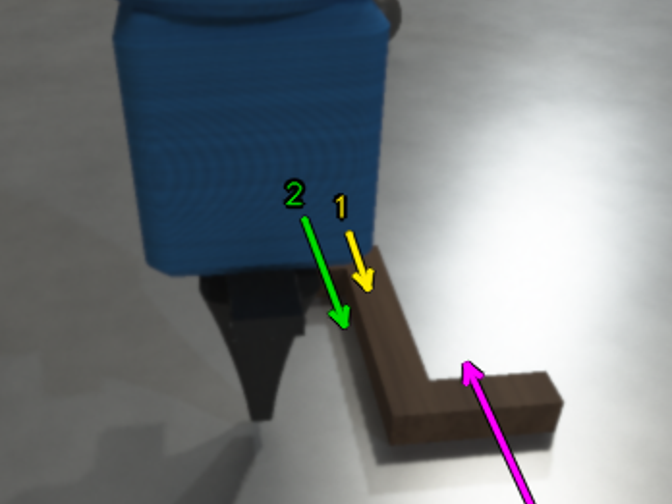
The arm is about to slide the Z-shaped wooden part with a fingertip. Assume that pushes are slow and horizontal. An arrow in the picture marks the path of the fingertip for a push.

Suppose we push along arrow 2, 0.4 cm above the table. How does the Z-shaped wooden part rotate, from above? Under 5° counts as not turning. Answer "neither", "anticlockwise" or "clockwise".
anticlockwise
